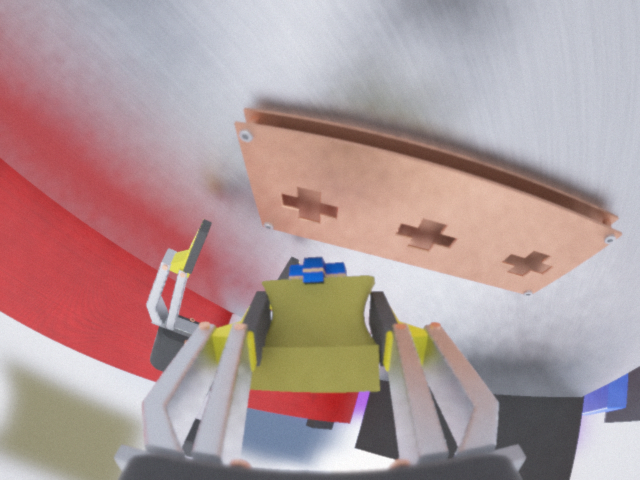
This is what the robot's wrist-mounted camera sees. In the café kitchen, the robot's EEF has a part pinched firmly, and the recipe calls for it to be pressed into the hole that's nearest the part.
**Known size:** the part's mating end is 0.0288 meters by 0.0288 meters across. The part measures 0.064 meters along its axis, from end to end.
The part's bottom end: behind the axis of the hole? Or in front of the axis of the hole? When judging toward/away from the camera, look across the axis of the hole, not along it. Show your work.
Tip at x=318, y=266, hole at x=308, y=206
Gap along the axis ≈ 29.9 mm
Pushed straight in, it lands at x=333, y=219
Its miss has a component of 4.1 px away from the viewer
Scale that way ≈ 0.92 px/mm
Offset = 4.1 / 0.92 = 4.5 mm
=> behind
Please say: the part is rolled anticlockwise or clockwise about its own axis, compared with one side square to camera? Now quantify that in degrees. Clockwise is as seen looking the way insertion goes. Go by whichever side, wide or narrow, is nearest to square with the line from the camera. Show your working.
Across its tip, its midline runs from x=293, y=267 to x=344, y=264
Square to the camera, that would run from x=292, y=266 to x=344, y=266
So it's rolled about 11° anticlockwise
=> 11° anticlockwise
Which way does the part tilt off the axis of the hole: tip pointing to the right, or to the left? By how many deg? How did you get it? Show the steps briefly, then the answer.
Tip at x=318, y=266
50 mm back along its center line: x=318, y=363
If it were straight, that would be at x=289, y=358
The difference has a component of 28.8 px to the right
At about 2.08 px/mm, that's 28.8 / 2.08 = 13.8 mm
Its rear end leans asin(13.8 / 50) = 16° that way, so its tip points to the left
=> 16° left
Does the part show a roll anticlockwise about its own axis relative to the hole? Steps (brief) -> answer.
Across its tip, its midline runs from x=293, y=267 to x=344, y=264
Matched to the hole, that would run from x=292, y=266 to x=344, y=266
So it's rolled about 11° anticlockwise
=> yes
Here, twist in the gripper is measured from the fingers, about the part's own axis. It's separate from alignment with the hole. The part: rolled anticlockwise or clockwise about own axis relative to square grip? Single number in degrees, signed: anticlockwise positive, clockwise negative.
10
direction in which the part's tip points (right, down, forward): [0.00, -0.91, 0.42]
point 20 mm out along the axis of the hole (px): x=297, y=237
